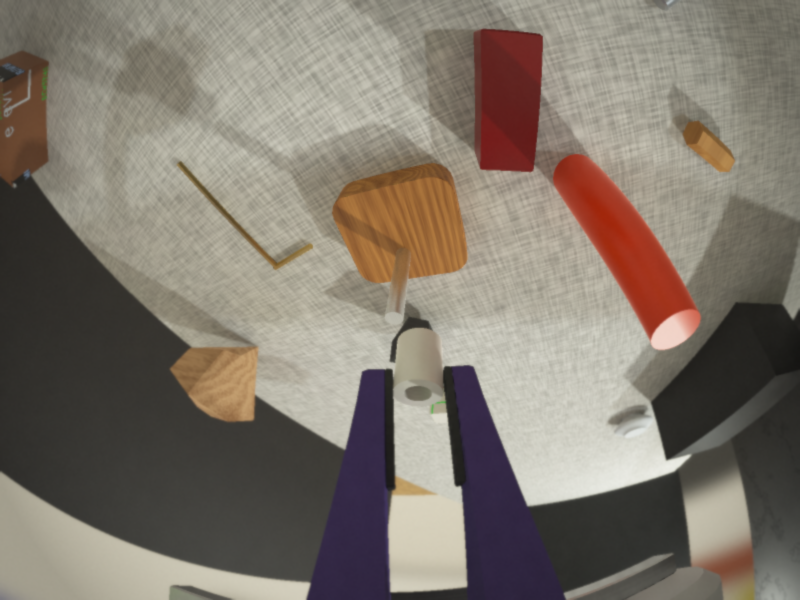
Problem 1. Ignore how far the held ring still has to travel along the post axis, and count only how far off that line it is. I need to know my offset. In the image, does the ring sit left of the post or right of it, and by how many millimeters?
Right of it, 9.0 mm
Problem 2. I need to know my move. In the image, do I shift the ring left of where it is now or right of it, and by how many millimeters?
Left of it, 9.0 mm
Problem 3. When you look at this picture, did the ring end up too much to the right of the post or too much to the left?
right
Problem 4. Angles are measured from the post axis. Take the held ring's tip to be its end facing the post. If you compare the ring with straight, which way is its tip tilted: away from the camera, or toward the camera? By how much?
Away from the camera, 5 degrees
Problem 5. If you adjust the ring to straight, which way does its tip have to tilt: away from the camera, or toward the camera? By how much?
Toward the camera, 5 degrees
